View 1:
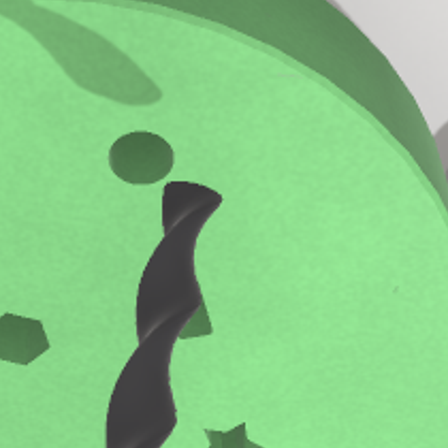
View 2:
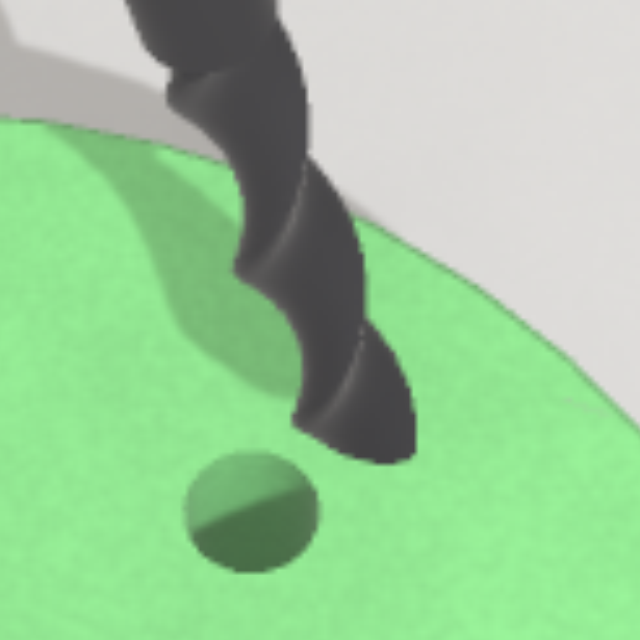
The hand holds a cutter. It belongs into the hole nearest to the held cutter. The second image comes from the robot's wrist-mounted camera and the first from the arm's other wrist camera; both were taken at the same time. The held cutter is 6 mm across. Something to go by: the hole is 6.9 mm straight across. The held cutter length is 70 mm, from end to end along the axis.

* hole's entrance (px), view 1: x=141, y=158
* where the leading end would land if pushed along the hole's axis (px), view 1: x=191, y=145

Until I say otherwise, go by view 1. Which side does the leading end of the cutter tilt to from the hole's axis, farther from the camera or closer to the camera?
closer

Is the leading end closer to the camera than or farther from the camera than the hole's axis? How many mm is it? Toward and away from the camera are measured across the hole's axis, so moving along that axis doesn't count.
1.5 mm closer

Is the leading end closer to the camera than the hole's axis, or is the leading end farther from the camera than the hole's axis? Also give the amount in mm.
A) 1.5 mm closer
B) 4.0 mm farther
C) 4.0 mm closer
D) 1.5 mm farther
A
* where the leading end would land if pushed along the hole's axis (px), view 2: x=359, y=508
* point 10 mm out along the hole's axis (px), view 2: x=249, y=421
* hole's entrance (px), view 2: x=251, y=511
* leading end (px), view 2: x=361, y=434
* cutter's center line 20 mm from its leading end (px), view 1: x=161, y=331
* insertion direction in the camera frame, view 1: [0.09, -0.49, 0.87]

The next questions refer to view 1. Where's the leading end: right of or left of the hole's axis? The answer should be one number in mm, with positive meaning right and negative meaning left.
5.2
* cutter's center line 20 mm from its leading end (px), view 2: x=288, y=235
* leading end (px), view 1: x=193, y=193

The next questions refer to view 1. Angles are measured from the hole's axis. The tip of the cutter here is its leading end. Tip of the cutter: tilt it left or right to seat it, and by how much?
Left by 10°

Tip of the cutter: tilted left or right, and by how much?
Right by 10°
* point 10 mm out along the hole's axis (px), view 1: x=141, y=216

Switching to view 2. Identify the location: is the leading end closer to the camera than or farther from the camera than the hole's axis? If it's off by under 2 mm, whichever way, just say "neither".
neither

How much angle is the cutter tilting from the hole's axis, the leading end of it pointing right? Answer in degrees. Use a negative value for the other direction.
10

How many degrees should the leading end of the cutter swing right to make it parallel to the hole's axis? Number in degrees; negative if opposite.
-10
